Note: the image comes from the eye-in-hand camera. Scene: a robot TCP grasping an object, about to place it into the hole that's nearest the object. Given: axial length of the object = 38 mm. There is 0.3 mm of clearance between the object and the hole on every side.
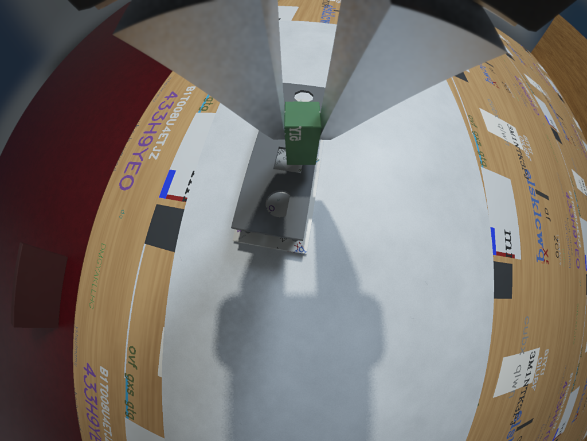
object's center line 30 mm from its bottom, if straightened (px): [302, 121]
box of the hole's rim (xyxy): [273, 146, 305, 173]
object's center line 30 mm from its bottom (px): [302, 123]
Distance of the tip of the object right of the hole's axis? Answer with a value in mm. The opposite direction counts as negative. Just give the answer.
7
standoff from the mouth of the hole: 9 mm
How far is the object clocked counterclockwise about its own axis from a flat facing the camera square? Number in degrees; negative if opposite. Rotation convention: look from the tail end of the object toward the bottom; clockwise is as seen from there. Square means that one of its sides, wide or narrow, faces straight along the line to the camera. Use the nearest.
3
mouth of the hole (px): [289, 159]
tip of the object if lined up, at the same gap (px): [289, 151]
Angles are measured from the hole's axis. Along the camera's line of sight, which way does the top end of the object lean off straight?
Toward the camera
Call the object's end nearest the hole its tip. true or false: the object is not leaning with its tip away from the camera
false
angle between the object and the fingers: 15°
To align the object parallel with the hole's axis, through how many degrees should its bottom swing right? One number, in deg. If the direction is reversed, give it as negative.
0
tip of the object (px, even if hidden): [301, 153]
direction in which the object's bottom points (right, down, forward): [0.01, 0.26, 0.97]
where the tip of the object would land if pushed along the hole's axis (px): [300, 160]
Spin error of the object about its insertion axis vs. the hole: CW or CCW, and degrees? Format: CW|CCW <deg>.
CCW 10
